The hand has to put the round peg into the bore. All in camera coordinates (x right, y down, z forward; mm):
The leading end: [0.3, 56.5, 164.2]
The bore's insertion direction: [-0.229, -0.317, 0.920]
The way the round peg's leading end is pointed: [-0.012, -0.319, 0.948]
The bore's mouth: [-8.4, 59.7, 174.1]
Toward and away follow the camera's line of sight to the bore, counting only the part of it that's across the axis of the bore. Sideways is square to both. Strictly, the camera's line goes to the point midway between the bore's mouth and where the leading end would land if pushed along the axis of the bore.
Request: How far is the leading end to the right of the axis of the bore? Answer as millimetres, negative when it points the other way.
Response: +7.9

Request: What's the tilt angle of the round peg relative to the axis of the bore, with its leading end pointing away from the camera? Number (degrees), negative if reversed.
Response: +4

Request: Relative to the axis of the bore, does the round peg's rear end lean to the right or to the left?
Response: Left

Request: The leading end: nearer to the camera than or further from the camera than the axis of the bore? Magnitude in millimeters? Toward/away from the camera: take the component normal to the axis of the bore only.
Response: Nearer, 4.5 mm
